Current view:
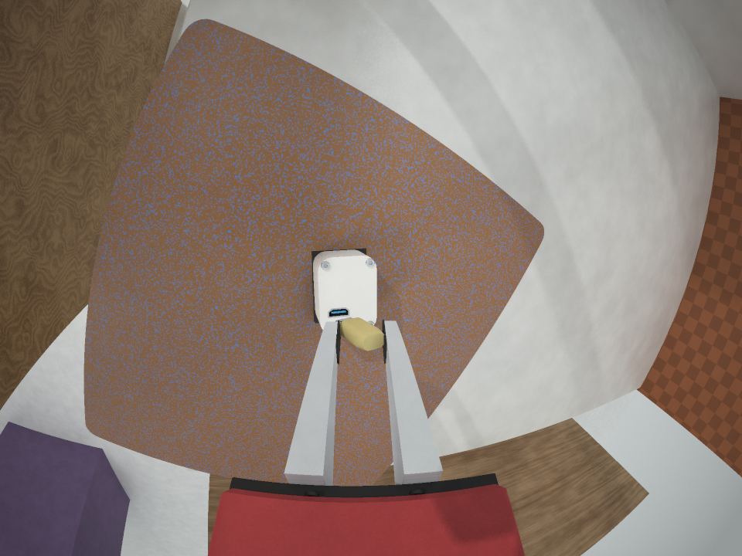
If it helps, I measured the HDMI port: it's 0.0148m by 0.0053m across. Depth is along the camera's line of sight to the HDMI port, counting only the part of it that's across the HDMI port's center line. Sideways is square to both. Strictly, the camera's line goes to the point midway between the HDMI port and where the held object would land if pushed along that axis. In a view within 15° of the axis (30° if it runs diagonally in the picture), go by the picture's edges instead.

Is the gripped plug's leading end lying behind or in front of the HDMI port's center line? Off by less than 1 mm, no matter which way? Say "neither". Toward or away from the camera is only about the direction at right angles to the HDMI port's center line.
in front
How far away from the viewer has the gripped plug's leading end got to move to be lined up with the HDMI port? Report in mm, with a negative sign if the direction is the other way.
13
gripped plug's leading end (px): [343, 321]
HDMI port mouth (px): [338, 312]
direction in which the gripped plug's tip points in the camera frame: [-0.53, -0.18, 0.83]
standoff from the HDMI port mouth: 48 mm
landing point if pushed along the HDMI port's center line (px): [329, 298]
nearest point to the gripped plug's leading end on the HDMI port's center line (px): [354, 337]
